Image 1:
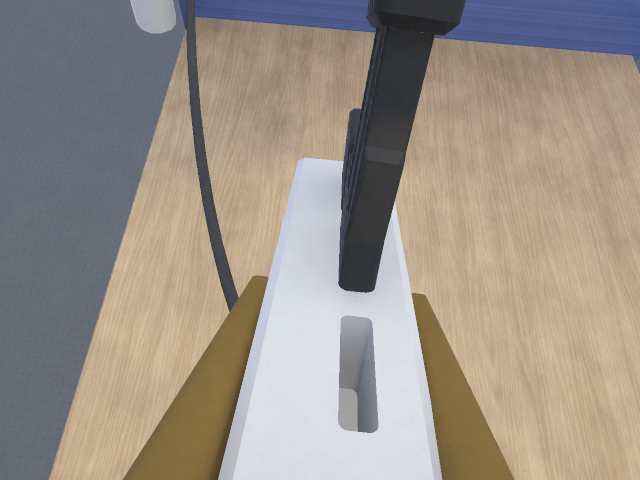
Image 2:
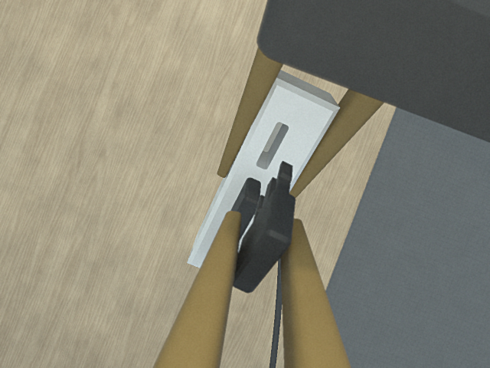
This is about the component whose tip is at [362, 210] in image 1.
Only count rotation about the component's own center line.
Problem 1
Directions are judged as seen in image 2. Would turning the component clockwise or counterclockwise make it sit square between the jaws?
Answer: Counterclockwise

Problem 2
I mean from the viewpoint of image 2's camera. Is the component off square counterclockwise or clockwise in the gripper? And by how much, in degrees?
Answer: 20° clockwise

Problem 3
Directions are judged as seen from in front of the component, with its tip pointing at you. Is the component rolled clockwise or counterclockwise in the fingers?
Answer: Counterclockwise

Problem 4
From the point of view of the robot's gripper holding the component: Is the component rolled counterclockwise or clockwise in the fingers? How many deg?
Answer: 20° clockwise
